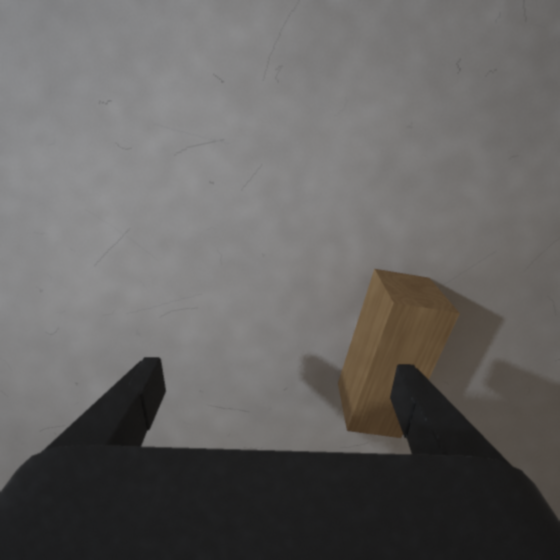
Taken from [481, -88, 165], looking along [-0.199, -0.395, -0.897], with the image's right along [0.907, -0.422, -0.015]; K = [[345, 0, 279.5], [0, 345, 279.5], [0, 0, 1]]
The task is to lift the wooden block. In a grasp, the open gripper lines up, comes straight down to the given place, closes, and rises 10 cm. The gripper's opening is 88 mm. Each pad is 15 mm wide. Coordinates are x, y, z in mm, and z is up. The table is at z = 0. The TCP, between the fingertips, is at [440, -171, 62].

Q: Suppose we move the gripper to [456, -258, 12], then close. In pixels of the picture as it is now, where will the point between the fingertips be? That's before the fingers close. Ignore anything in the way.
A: [365, 413]

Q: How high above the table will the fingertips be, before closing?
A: 12 mm

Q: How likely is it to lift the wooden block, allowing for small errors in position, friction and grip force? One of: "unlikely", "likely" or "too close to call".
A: unlikely
